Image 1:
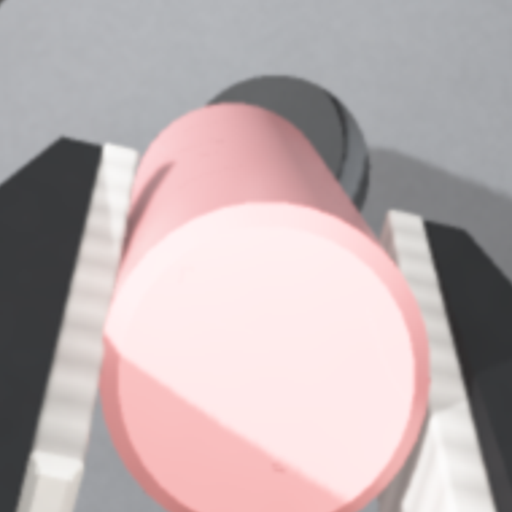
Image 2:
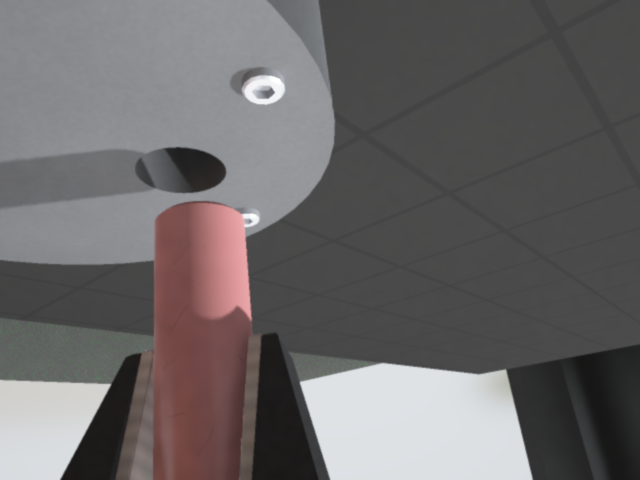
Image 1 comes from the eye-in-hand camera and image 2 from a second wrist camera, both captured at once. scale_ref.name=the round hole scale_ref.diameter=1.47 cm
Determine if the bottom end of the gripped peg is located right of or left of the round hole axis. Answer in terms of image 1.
left
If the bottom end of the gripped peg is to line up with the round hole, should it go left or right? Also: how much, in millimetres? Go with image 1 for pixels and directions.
right, 4 mm
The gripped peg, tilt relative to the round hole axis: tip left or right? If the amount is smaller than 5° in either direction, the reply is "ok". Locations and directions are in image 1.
ok
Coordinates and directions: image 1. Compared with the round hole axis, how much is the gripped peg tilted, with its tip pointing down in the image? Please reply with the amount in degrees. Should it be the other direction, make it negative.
0
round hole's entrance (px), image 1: [274, 171]
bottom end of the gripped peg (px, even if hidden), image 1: [230, 200]
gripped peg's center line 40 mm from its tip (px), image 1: [266, 376]
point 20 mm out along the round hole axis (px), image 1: [304, 223]
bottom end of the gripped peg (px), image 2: [200, 219]
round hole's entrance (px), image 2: [181, 172]
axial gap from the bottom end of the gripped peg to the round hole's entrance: 10 mm
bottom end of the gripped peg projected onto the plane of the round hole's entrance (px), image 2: [199, 163]
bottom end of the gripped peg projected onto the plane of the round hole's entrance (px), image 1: [222, 176]
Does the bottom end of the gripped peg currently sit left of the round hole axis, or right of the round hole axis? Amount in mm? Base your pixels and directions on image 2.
right, 3 mm
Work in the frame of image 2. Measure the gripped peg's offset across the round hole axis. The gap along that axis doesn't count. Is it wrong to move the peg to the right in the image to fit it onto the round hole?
Yes
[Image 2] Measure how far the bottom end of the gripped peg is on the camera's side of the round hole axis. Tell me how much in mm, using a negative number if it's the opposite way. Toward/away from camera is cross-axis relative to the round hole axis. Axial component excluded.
3
